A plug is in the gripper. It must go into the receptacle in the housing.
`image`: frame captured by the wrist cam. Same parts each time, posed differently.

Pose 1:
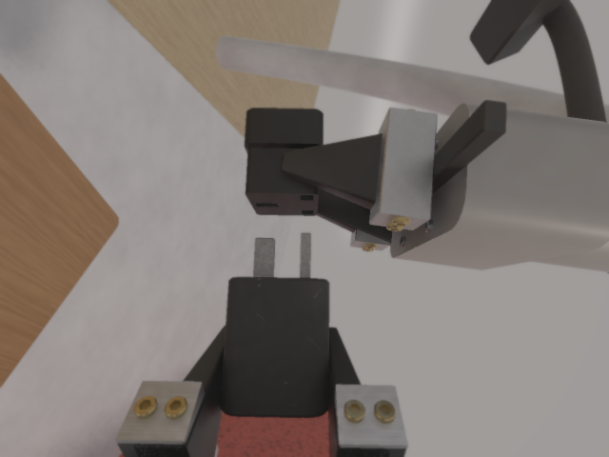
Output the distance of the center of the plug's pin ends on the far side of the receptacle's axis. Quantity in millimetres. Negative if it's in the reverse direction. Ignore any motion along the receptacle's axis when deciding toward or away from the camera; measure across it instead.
0.0
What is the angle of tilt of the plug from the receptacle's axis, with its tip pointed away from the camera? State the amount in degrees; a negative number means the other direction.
0
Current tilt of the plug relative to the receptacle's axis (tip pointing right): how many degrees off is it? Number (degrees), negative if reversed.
0
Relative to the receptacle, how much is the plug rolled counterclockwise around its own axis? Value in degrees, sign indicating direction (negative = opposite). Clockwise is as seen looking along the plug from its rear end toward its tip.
0
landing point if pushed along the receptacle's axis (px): [284, 205]
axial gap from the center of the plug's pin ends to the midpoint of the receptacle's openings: 14.3 mm

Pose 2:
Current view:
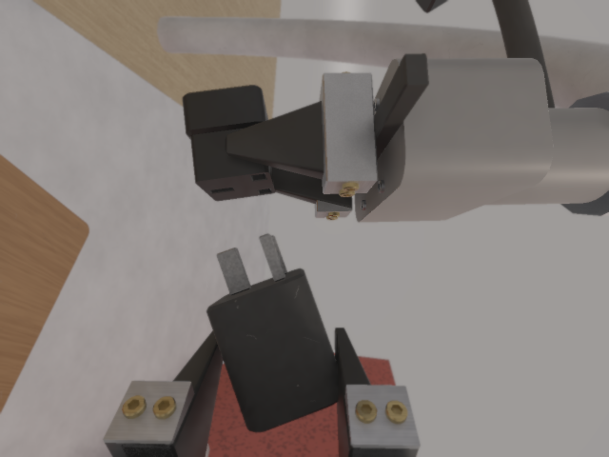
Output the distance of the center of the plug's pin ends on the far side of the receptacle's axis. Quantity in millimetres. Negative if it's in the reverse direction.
-5.3
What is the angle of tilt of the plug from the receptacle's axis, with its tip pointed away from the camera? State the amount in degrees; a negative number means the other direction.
-3
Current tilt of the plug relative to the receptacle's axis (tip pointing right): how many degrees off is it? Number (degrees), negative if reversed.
-12
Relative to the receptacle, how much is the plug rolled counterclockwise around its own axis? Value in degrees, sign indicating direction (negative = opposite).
1
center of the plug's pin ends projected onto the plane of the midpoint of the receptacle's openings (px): [237, 184]
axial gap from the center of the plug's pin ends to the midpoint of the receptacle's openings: 24.3 mm

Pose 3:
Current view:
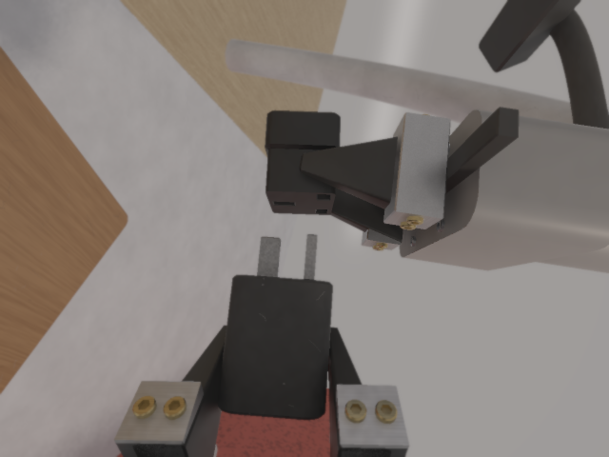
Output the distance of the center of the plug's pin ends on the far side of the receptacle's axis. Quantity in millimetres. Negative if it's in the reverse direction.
-5.8
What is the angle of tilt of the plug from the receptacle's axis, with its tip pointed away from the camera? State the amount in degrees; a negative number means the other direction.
-1
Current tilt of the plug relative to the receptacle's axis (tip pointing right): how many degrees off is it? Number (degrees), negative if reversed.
2
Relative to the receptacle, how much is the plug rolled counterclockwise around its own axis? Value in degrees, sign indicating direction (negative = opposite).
0
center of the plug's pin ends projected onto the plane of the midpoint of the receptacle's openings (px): [291, 200]
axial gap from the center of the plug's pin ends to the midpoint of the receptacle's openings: 16.9 mm

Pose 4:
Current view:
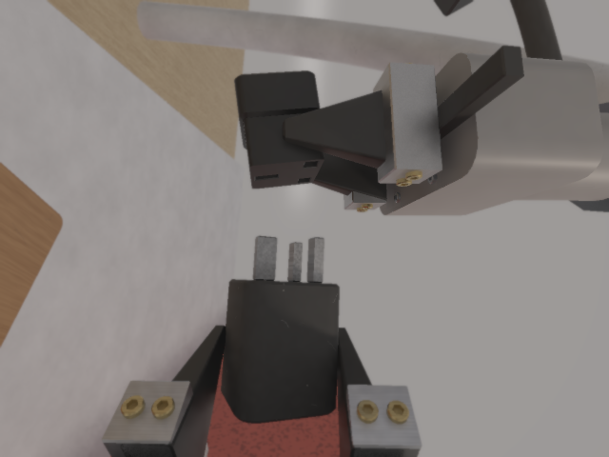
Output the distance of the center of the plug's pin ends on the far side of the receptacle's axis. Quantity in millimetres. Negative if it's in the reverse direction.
1.5
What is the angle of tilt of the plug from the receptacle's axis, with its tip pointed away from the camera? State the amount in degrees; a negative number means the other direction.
1
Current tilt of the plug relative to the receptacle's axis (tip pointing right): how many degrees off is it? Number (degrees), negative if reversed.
11
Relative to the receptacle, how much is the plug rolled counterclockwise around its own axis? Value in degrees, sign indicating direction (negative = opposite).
-16
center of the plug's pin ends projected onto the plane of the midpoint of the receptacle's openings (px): [275, 177]
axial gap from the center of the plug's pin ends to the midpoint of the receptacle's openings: 25.6 mm

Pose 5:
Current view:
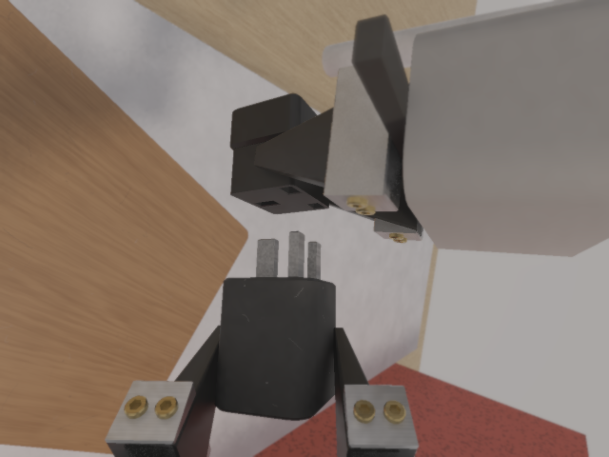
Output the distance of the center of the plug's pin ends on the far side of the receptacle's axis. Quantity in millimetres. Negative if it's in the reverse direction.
6.7
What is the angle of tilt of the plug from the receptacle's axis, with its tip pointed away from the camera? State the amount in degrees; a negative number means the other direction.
0
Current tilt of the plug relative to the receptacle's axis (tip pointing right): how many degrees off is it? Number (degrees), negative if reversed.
0
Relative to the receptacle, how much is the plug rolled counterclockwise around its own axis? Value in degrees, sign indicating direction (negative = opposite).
-8
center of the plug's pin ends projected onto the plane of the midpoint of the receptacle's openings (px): [285, 206]
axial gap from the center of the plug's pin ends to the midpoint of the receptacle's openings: 13.9 mm

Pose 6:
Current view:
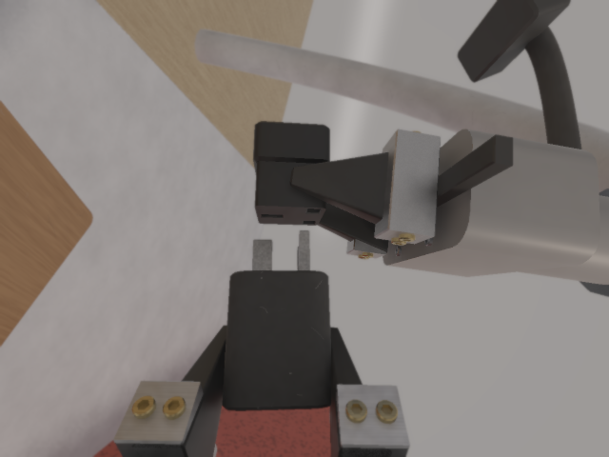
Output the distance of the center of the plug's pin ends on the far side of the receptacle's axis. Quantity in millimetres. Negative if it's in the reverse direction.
-0.2
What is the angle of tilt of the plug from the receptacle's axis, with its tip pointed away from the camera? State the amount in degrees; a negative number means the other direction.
8
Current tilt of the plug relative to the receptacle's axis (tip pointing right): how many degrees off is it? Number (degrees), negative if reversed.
-1
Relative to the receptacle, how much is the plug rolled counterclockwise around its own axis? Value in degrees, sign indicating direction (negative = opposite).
1
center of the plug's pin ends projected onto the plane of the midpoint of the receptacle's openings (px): [281, 216]
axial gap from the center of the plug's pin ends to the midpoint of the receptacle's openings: 10.6 mm

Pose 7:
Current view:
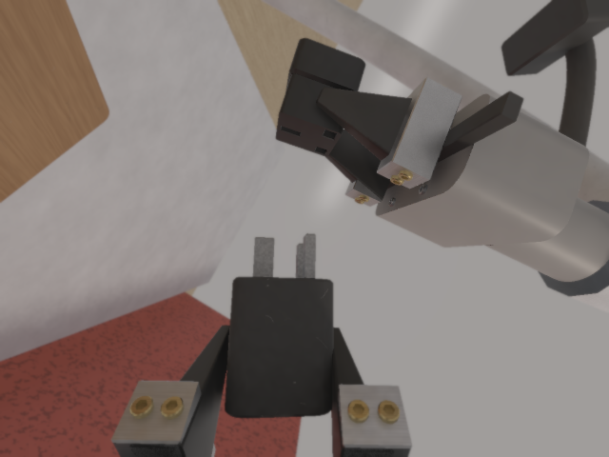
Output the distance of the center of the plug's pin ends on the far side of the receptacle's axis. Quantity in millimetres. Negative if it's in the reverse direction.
-12.3
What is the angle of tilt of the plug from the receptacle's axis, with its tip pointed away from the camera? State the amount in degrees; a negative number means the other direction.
6
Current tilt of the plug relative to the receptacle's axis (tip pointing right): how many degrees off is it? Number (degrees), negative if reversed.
-15
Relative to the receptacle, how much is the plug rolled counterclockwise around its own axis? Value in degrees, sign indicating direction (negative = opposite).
0
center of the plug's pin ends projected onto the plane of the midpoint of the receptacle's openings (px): [316, 129]
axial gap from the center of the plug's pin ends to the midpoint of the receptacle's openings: 49.9 mm

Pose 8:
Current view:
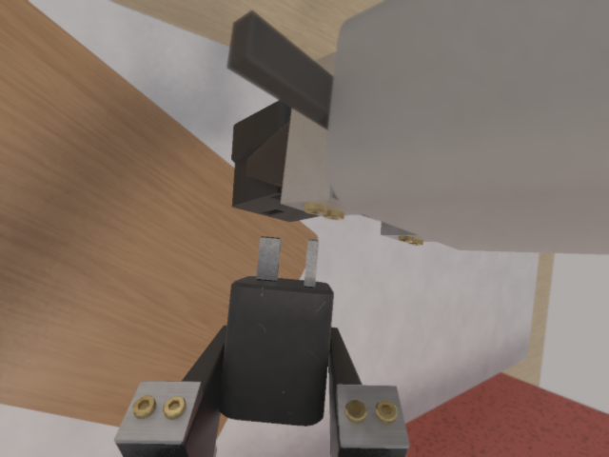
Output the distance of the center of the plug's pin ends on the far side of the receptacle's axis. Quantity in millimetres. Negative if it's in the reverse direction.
2.2
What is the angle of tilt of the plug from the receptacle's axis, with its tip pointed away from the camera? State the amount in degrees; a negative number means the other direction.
-8
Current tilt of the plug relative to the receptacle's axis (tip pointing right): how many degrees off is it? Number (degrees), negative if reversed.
3
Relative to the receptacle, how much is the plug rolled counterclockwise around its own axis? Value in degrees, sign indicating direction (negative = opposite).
-42
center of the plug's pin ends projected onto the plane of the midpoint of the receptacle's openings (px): [290, 211]
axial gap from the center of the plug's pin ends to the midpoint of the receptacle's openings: 11.4 mm
